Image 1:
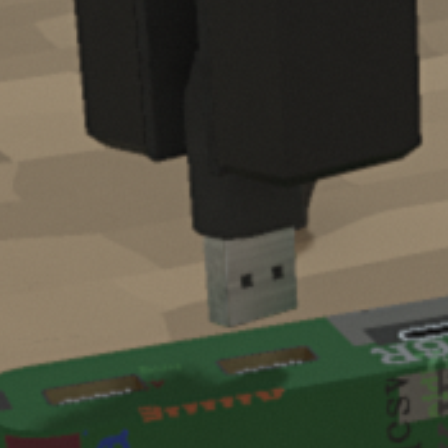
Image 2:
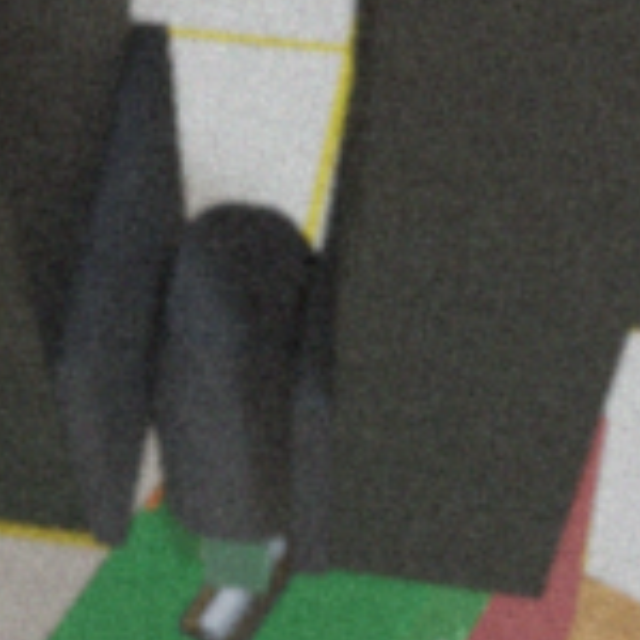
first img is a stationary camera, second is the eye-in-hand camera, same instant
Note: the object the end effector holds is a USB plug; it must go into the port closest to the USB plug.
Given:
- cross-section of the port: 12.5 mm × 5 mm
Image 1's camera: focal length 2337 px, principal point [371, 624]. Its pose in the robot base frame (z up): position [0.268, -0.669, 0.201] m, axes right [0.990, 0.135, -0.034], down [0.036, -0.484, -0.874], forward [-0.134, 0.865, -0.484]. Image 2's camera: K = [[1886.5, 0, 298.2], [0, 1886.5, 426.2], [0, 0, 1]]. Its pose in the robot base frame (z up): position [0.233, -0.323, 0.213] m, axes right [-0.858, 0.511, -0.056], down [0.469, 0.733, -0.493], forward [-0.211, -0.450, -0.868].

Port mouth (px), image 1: [267, 360]
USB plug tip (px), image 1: [253, 315]
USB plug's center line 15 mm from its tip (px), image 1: [246, 204]
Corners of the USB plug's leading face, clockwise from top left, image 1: [208, 322], [277, 302], [299, 308], [229, 328]
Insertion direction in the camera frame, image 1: [0.03, 0.87, 0.48]
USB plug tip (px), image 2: [249, 517]
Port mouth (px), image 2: [250, 577]
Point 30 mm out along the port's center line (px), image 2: [213, 376]
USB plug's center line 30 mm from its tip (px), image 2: [239, 320]
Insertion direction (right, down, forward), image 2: [0.06, 0.49, 0.87]
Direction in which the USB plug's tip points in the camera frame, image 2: [0.00, 0.44, 0.90]
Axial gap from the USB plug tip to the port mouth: 6.9 mm
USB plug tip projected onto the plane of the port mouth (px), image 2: [256, 557]
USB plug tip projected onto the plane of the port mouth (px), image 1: [256, 363]

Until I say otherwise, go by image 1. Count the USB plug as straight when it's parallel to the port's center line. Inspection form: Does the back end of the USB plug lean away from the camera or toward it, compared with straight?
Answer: The back end leans 5° away from the camera.

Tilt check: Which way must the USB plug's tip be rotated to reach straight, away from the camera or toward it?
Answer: The tip must be rotated 5° away from the camera.

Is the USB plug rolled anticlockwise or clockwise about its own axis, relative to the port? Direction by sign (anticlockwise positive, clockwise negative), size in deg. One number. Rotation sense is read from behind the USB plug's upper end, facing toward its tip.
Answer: 22

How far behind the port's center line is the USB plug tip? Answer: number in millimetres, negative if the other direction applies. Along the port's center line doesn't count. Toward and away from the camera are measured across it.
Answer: -1.0

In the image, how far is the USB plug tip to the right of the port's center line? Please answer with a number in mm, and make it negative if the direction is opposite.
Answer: -1.5
